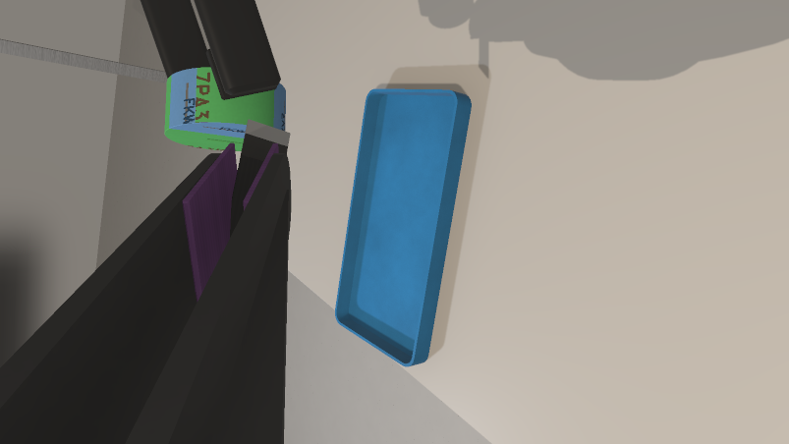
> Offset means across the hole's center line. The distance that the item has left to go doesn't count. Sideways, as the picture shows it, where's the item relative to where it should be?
Too far right
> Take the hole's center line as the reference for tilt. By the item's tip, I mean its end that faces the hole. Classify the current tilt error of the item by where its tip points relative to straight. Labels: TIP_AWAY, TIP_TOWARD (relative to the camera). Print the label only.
TIP_AWAY
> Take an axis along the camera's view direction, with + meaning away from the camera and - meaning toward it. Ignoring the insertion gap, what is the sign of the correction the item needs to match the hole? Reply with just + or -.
+
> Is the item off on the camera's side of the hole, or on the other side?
the camera's side
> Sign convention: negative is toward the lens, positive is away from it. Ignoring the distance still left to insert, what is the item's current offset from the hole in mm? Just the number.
-29
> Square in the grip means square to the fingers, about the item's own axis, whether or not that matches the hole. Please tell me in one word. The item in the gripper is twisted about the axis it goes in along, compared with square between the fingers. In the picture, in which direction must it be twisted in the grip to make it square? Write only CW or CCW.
CCW
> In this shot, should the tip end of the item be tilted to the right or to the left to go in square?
It should be tilted to the left.
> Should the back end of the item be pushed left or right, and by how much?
Right, 9°
